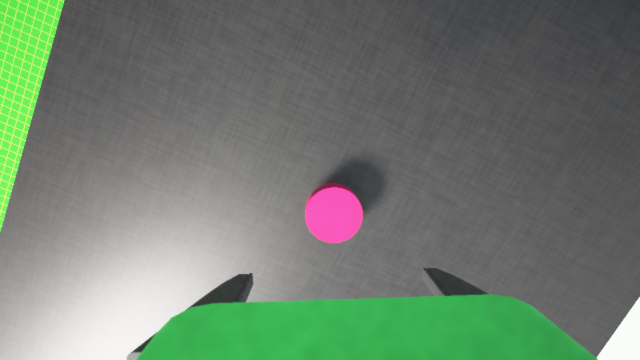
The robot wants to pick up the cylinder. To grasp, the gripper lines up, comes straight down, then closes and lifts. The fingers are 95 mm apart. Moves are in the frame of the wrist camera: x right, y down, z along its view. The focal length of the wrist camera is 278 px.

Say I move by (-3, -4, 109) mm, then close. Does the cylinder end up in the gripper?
No.

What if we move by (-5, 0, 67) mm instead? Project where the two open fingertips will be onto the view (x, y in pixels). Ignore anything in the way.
(266, 248) and (384, 245)

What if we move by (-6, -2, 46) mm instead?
(259, 253) and (390, 249)
